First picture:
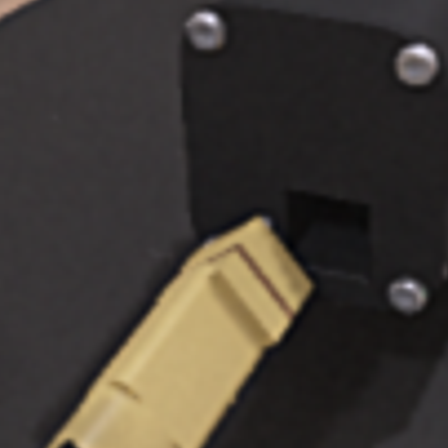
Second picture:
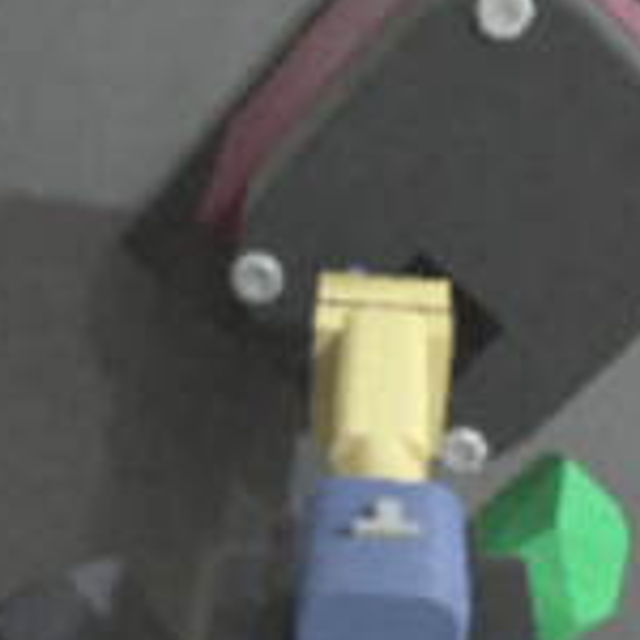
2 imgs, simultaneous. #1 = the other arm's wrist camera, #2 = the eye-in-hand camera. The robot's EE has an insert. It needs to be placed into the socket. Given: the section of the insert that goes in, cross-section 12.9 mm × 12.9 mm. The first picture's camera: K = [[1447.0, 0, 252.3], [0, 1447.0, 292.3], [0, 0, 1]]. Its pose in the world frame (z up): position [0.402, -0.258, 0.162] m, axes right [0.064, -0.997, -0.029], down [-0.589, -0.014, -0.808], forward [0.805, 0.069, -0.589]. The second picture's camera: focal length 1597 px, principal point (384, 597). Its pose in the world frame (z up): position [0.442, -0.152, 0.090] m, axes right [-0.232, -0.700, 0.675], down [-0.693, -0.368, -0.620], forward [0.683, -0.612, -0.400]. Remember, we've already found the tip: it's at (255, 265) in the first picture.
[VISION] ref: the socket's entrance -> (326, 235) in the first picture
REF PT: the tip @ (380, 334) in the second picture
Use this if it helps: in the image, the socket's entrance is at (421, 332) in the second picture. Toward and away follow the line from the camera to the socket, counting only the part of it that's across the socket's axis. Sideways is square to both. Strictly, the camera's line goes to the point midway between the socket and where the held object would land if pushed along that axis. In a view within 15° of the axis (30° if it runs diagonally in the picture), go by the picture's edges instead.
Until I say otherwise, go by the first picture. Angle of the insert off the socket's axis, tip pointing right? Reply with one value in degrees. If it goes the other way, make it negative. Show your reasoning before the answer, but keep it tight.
Tip at (255, 265)
30 mm back along its center line: (167, 388)
If it were straight, that would be at (167, 388)
The difference has a component of 0.0 px right
At about 7.62 px/mm, that's 0.0 / 7.62 = 0.0 mm
Its rear end leans asin(0.0 / 30) = 0° that way
Answer: 0
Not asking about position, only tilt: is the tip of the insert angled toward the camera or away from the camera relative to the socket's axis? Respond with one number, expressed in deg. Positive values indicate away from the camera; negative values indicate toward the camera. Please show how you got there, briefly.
If it were straight, the insert would be seen about 41° from end-on
It's seen about 41° from end-on
Its rear end leans 41 - 41 = 0°
Answer: 0
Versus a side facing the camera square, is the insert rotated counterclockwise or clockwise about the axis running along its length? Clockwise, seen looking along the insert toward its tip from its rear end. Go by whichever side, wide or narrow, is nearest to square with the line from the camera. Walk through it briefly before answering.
Across its tip, its midline runs from (230, 233) to (280, 297)
Square to the camera, that would run from (221, 241) to (289, 290)
So it's rolled about 22° clockwise
Answer: Clockwise
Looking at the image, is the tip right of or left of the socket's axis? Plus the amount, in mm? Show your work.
Tip at (255, 265), socket at (326, 235)
Gap along the axis ≈ 11.9 mm
Pushed straight in, it lands at (285, 223)
Its miss has a component of 39.8 px left
Scale that way ≈ 6.58 px/mm
Offset = 39.8 / 6.58 = 6.0 mm
Answer: Left, 6.0 mm
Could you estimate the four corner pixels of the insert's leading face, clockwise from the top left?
(202, 248), (260, 217), (310, 283), (251, 311)
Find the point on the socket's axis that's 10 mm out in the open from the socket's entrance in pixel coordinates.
(302, 271)
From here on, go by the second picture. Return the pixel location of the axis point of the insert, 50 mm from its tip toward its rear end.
(372, 586)
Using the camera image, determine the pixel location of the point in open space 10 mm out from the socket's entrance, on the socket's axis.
(422, 369)
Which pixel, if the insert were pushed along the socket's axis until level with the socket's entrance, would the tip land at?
(381, 291)
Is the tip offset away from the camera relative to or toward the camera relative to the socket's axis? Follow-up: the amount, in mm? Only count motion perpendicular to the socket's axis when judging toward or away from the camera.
Toward, 4.9 mm
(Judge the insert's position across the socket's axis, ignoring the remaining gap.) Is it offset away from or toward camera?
Toward
